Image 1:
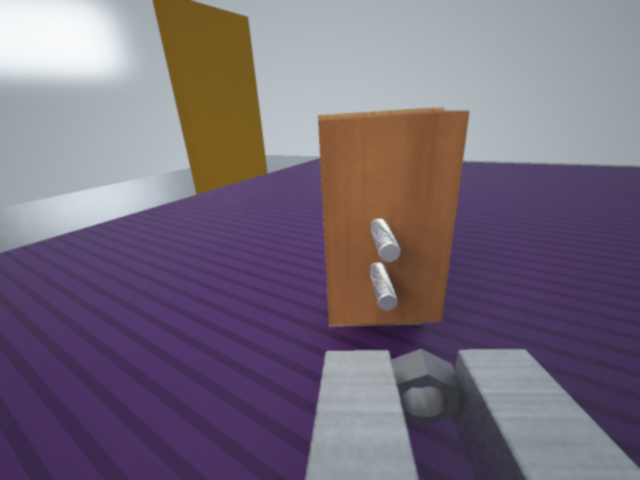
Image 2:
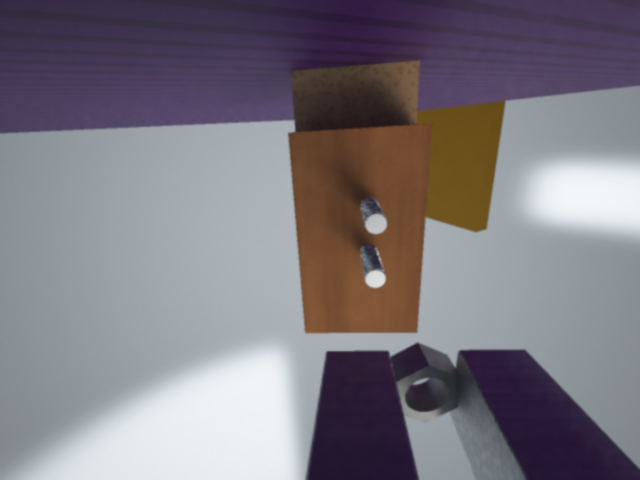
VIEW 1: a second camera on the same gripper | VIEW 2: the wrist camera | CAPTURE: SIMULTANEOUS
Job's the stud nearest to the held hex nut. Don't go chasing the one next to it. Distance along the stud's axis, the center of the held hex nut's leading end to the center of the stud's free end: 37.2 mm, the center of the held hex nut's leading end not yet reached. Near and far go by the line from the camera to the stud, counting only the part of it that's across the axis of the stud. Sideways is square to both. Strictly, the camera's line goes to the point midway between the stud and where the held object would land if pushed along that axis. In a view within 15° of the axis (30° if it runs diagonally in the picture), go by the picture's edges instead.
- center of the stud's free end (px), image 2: [375, 279]
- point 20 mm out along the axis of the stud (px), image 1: [407, 295]
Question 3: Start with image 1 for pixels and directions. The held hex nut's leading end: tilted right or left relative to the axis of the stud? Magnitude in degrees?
right, 5 degrees
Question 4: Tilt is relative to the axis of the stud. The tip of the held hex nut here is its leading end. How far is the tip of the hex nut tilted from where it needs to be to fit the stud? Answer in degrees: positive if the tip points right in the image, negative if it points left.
+5°
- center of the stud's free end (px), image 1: [389, 252]
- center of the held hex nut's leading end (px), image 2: [415, 369]
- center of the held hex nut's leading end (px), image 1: [418, 373]
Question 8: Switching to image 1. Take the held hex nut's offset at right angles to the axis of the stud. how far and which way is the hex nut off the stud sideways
3.1 mm left
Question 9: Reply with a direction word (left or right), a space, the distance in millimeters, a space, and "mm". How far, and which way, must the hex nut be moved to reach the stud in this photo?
right 3.1 mm
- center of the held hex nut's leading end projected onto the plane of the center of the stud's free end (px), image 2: [383, 267]
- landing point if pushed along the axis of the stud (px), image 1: [381, 264]
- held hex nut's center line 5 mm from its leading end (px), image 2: [426, 394]
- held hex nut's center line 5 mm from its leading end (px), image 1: [424, 401]
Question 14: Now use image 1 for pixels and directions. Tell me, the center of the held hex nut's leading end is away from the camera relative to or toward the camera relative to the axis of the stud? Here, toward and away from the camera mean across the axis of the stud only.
away
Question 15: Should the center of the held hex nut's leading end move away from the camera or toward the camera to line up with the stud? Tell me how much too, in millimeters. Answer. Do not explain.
toward, 2.6 mm
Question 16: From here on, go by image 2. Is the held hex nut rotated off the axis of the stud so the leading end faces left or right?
left
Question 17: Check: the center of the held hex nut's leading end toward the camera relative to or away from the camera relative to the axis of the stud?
toward
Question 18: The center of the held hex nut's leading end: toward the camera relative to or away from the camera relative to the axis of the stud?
toward
